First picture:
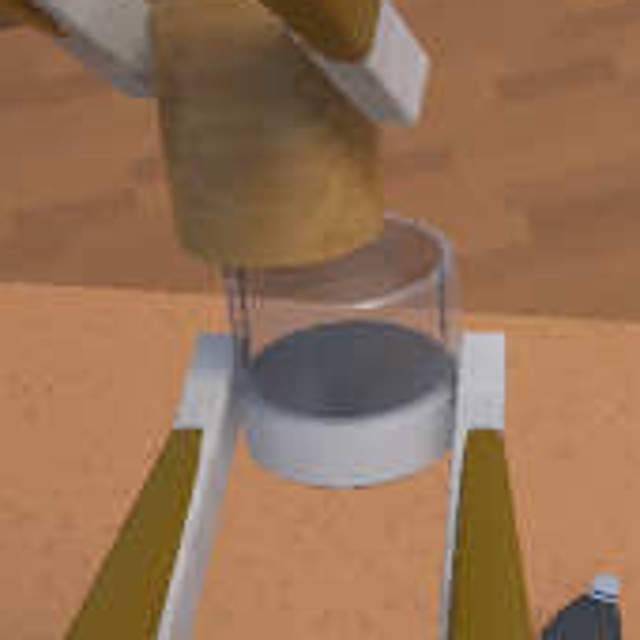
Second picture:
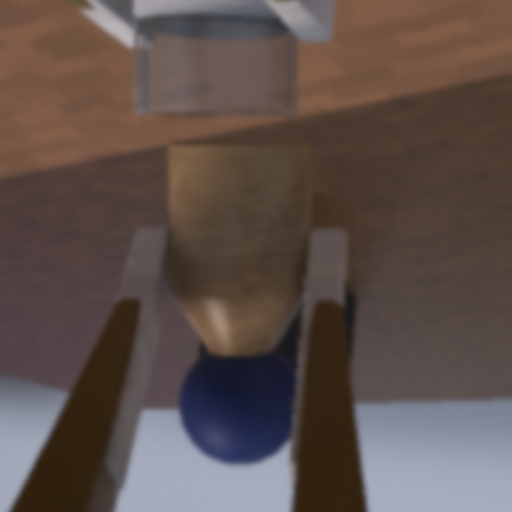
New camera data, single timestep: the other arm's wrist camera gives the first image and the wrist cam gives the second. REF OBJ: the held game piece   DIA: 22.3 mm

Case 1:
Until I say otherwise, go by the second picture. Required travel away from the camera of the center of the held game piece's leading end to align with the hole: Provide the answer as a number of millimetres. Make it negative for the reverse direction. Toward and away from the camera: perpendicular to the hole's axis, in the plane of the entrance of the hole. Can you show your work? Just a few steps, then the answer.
The second picture: leading end at (241, 142), hole at (217, 114)
The first picture: leading end at (281, 229), hole at (340, 255)
Let g be the gap along the axis, d the offset away from the second picture's camera, and s the offset to the right in the second picture
s ≈ 3.8 mm
In the second picture it looks 4.4 mm out along the axis: 1.0 g + 0.04 d = 4.4
In the first picture it looks -6.2 mm across the axis (right is positive): 0.57 d - 0.82 s = -6.2
Solving: g = 4.6 mm, d = -5.4 mm
So: +5.4
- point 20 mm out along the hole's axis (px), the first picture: (327, 83)
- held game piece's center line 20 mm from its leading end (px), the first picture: (263, 48)
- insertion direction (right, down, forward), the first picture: [-0.01, 0.88, 0.47]
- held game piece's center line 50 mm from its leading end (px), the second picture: (241, 450)
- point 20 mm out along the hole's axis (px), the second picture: (217, 236)
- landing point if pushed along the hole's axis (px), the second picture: (241, 113)
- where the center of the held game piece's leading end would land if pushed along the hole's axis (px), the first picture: (285, 267)
